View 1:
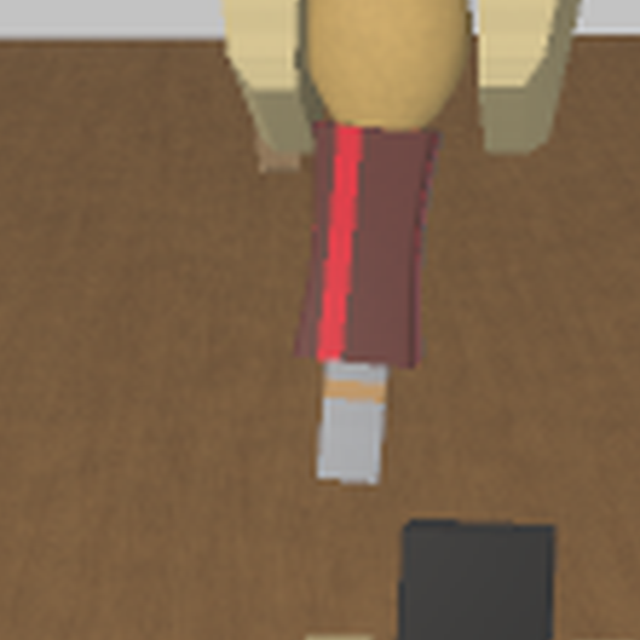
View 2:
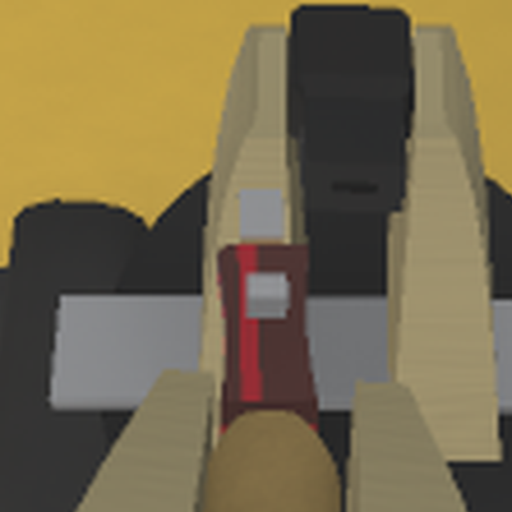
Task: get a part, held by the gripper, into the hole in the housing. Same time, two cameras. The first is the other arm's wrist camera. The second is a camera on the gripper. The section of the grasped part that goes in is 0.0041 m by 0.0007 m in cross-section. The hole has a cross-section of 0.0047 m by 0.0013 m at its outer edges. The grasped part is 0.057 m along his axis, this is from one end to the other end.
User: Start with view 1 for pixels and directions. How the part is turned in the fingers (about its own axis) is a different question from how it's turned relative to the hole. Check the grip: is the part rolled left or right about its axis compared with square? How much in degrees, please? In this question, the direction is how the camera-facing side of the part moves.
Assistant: Can't tell exactly from this view: somewhere between 8° left and 28° right. A closer look or another angle would help.
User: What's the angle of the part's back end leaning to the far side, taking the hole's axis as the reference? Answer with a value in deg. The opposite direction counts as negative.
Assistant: -7
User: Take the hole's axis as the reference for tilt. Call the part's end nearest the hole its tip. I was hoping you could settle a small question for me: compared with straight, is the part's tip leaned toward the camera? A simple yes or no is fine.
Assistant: No
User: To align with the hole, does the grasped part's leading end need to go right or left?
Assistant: right
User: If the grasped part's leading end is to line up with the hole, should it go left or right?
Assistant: right
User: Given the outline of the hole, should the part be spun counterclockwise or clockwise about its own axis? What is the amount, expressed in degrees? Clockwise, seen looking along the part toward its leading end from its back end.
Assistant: Can't tell exactly from this view: somewhere between 5° clockwise and 31° counterclockwise. A closer look or another angle would help.
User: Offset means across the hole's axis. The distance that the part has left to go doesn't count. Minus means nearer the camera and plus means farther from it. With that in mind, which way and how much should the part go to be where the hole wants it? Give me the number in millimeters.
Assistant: -2.4 mm
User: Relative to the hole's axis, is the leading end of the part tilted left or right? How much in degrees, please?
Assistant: left, 2°
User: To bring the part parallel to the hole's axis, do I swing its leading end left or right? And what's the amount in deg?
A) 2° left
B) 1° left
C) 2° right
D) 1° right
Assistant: C
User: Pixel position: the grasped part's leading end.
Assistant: (347, 479)
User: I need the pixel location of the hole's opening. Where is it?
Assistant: (480, 527)
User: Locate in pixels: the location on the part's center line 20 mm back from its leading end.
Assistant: (374, 180)
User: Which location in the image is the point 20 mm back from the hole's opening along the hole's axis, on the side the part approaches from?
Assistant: (495, 221)
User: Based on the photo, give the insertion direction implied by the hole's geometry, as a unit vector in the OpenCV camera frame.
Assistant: [-0.05, 1.00, -0.09]
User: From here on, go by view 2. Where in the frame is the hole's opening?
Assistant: (355, 187)
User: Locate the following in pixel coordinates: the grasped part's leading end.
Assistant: (260, 192)
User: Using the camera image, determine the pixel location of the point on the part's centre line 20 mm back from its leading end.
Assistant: (267, 381)
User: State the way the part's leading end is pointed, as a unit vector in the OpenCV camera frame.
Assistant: [-0.05, -0.68, 0.73]
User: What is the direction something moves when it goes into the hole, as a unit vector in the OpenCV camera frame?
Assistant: [0.00, -0.59, 0.81]
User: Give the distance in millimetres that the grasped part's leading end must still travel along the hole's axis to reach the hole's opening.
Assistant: 2.5 mm
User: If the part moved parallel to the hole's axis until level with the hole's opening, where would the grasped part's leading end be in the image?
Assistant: (260, 173)
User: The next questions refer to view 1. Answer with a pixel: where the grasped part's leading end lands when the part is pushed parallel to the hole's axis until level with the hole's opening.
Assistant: (345, 517)
